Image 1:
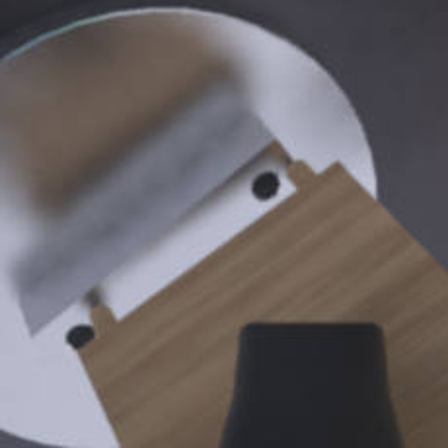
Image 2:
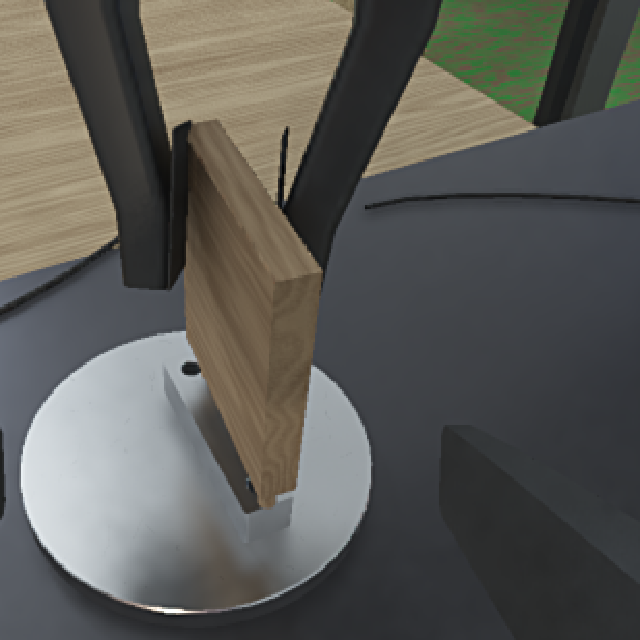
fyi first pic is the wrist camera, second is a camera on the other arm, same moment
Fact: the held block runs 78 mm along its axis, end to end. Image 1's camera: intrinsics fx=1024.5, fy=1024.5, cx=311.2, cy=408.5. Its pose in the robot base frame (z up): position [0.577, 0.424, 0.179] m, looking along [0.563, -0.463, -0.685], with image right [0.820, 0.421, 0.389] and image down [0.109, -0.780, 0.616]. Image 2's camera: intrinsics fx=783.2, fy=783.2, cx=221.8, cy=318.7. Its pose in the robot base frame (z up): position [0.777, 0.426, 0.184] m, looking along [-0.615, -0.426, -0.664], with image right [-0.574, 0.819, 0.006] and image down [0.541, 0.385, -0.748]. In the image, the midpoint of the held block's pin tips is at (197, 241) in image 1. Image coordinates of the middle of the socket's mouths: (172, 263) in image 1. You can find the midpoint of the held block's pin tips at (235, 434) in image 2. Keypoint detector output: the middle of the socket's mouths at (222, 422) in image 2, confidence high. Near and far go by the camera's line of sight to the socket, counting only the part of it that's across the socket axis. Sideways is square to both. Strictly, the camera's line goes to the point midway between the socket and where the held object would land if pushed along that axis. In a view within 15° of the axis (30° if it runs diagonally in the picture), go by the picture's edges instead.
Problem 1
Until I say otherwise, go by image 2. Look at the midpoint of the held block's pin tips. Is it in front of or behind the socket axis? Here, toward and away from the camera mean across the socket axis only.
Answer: In front
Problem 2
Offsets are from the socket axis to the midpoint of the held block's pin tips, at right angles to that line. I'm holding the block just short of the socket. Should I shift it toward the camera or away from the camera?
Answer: I should shift it away from the camera.
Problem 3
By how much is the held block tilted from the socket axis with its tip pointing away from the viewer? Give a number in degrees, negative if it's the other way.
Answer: 2
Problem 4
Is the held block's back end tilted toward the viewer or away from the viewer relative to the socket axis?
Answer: Toward
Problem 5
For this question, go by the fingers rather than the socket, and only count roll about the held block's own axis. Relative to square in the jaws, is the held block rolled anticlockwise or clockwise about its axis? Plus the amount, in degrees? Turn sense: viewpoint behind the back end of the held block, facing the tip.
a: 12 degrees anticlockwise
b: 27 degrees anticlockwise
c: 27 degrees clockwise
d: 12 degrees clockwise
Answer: b
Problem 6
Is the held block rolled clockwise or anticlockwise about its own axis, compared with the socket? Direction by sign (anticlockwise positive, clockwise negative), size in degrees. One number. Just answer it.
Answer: -5
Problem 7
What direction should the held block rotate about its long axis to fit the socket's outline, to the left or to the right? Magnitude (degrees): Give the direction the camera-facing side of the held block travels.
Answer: Right, 5 degrees
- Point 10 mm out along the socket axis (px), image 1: (189, 291)
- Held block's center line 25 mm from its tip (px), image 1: (247, 315)
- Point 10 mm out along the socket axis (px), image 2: (222, 397)
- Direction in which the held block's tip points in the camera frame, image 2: [-0.01, 0.73, 0.68]
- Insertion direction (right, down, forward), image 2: [-0.01, 0.75, 0.66]
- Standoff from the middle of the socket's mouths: 1.3 mm
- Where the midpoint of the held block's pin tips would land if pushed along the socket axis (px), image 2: (235, 437)
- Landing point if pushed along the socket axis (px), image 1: (195, 238)
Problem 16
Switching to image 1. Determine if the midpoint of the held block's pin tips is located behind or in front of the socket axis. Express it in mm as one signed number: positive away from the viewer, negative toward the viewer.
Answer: -2.2
